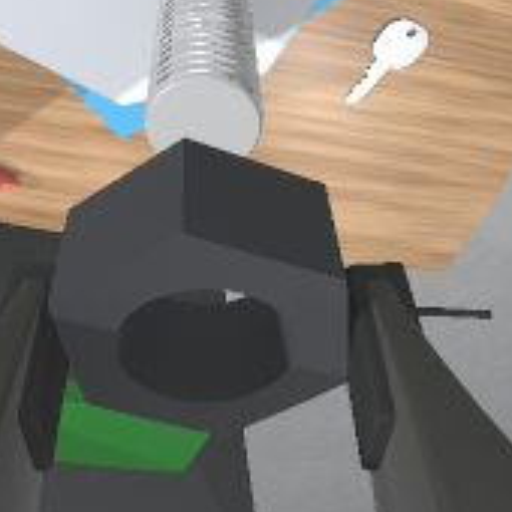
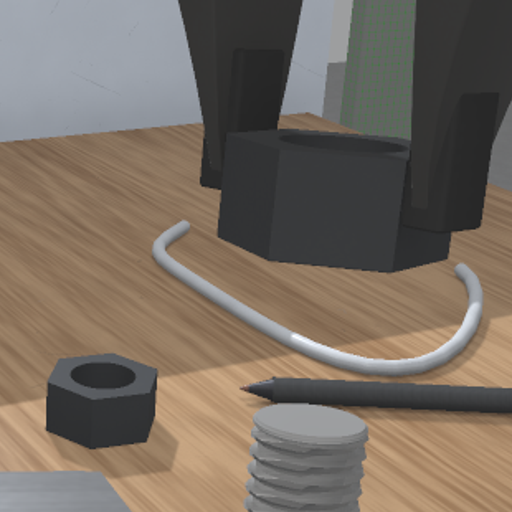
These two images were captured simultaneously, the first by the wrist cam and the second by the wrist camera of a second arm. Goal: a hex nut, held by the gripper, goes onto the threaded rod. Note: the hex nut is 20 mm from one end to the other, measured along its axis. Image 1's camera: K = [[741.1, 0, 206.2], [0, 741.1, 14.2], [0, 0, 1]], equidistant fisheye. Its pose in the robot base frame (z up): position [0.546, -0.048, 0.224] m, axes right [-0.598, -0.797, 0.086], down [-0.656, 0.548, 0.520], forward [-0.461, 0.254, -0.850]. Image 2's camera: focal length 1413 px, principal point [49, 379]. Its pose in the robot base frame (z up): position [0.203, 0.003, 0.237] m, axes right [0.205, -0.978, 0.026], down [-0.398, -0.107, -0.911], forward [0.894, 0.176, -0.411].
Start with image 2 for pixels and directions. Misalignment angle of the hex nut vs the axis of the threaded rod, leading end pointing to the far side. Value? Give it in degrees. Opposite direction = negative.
+0.2
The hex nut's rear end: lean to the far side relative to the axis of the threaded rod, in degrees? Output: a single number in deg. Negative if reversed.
-0.2
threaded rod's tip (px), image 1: [203, 127]
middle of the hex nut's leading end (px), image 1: [204, 251]
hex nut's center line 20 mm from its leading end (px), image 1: [205, 348]
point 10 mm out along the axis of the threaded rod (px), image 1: [203, 157]
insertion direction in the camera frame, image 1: [0.00, -0.42, 0.91]
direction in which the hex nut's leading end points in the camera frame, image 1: [-0.01, -0.42, 0.91]
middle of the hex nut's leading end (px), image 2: [330, 248]
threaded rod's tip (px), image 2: [310, 419]
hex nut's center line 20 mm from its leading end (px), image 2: [343, 145]
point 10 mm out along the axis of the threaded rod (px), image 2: [316, 371]
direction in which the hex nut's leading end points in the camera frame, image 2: [-0.06, 0.96, 0.28]
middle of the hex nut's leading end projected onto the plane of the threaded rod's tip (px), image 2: [311, 420]
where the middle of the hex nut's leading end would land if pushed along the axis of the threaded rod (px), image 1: [205, 128]
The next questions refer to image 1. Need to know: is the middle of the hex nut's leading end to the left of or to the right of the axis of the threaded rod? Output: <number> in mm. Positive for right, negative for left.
0
